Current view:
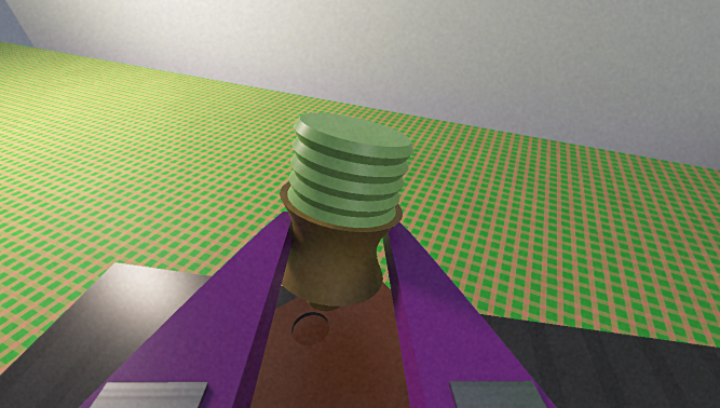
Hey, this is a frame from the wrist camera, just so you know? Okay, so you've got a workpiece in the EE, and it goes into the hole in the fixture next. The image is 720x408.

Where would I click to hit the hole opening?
(310, 328)
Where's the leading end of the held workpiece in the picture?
(324, 297)
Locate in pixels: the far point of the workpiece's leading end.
(321, 285)
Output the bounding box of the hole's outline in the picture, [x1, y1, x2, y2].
[291, 312, 329, 345]
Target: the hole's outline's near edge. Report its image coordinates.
(313, 345)
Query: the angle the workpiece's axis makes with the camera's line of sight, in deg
48
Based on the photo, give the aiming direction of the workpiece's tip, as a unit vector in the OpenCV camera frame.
[-0.21, 0.84, 0.49]
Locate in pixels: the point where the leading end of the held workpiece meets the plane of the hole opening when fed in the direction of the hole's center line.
(328, 329)
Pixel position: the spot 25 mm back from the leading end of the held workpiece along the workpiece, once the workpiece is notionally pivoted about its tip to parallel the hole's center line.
(319, 257)
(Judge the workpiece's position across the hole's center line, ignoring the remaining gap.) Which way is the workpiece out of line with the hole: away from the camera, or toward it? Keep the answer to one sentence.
It is out of line toward the camera.
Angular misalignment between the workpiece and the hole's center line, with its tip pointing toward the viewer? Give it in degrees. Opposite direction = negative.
9
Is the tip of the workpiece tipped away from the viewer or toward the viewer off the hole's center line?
toward
